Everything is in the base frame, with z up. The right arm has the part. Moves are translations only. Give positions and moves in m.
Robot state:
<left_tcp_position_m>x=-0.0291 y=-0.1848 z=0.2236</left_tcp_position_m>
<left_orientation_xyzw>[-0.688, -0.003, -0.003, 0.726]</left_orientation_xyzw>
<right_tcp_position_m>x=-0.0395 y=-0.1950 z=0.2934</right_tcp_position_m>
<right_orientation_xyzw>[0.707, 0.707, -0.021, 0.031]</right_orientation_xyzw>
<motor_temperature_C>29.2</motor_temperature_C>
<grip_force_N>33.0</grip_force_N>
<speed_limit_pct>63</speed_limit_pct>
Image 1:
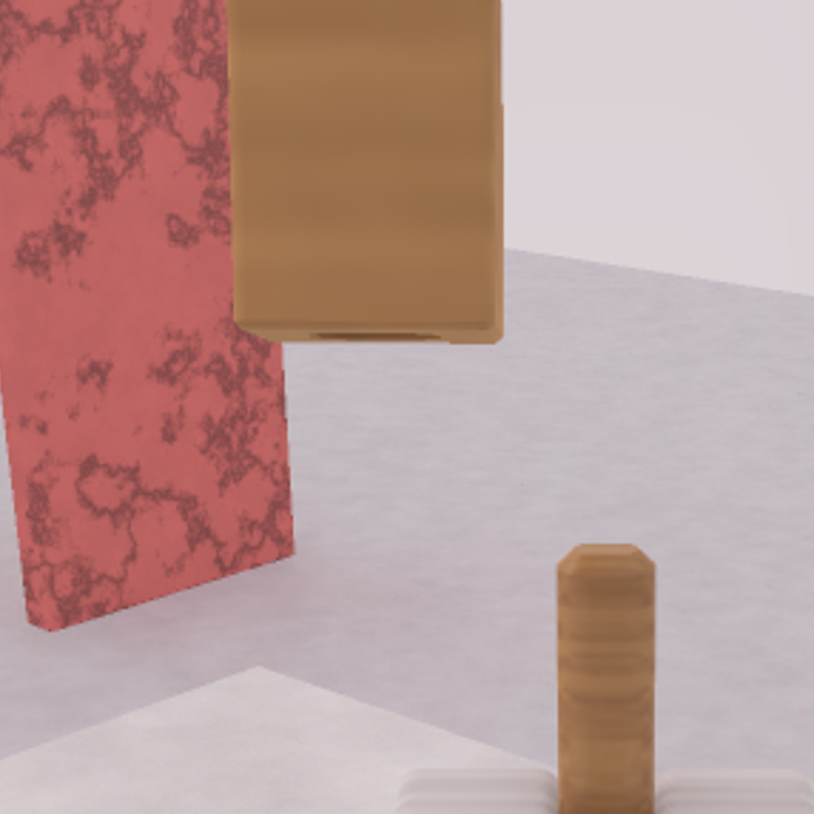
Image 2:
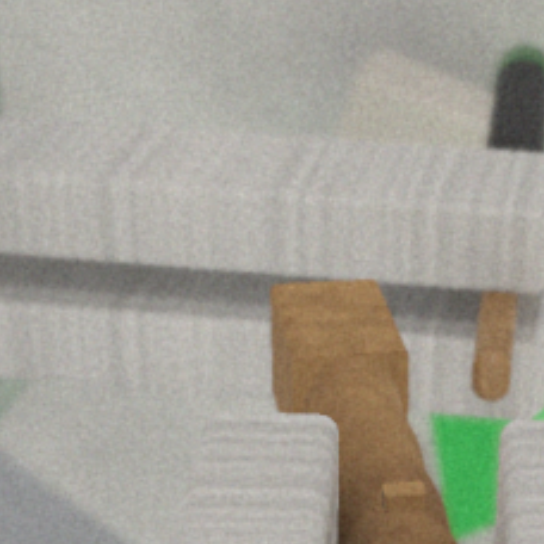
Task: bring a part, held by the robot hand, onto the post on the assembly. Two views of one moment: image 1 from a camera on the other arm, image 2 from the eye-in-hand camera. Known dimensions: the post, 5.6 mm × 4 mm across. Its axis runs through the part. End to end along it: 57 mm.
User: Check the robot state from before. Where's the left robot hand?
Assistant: x=-0.0291 y=-0.1848 z=0.2236
